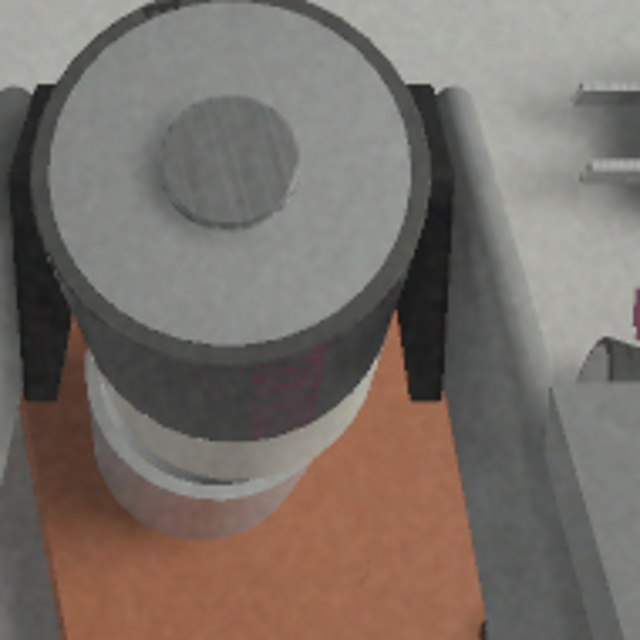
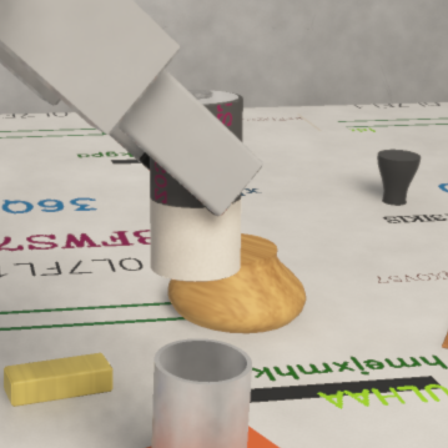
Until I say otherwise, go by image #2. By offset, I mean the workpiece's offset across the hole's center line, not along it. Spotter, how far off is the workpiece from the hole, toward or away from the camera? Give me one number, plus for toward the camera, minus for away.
+2 mm
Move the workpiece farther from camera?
Yes
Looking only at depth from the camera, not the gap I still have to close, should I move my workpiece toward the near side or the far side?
Toward the far side.
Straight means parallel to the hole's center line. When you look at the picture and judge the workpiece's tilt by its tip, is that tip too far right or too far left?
The tip is too far right.
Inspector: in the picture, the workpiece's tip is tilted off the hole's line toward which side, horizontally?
Right
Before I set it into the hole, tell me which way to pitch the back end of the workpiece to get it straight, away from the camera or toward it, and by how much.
Toward the camera by 4°
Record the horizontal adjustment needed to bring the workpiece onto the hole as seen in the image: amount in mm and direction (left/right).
4 mm right
